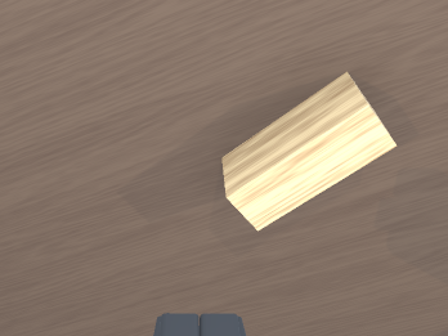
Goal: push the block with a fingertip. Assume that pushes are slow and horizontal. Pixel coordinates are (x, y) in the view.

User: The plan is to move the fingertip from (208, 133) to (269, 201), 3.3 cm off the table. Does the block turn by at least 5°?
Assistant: Yes.
